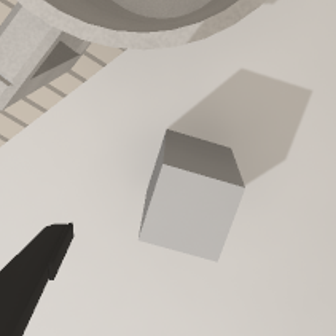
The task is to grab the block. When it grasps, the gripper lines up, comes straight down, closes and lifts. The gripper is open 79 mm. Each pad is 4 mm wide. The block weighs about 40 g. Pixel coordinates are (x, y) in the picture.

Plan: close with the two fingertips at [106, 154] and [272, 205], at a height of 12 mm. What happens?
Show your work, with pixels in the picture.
Way in: clear.
The fingers overlap it by 30 mm from their tips.
Width at the pads: 31 mm
Once gripped, the pads press on it head-on.
Weight: about 40 g
Center of mass: [189, 189], 1 mm horizontally from the middle of where it's gripped
The pads can hold that.
Answer: It's held firmly, and lifts cleanly.
